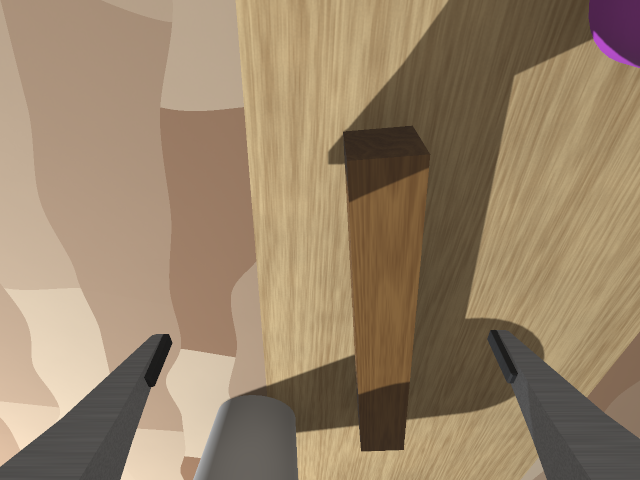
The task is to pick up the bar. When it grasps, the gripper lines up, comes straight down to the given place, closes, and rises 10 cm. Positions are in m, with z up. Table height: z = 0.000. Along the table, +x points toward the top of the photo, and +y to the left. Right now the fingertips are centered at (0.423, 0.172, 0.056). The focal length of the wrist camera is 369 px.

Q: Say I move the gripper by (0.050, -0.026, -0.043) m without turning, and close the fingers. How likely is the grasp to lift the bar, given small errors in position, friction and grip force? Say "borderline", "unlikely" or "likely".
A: likely

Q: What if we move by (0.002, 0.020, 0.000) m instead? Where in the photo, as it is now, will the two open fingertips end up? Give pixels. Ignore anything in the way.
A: (113, 334) and (430, 330)

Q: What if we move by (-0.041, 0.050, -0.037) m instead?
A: (113, 332) and (334, 329)

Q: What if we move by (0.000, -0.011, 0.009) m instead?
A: (195, 359) and (531, 355)

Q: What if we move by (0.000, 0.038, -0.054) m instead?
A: (127, 244) and (360, 240)

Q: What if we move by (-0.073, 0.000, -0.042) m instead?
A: (227, 364) and (424, 361)

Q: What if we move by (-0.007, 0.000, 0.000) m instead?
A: (175, 350) and (482, 346)
